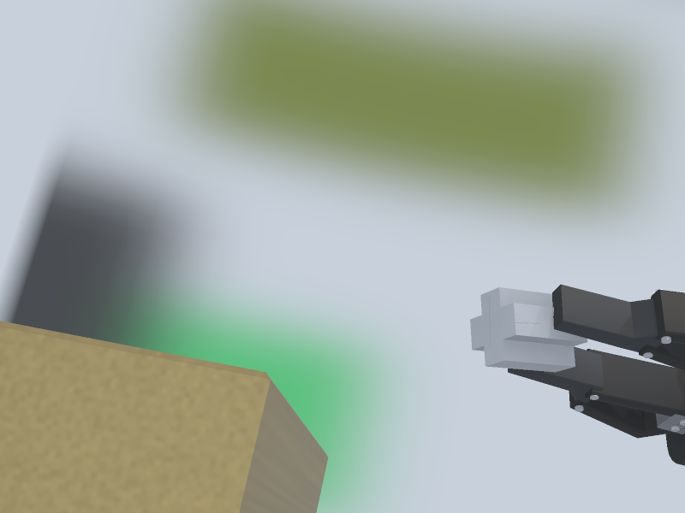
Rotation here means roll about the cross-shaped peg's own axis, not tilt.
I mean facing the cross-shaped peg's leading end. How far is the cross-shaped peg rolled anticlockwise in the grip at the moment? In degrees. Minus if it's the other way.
-16
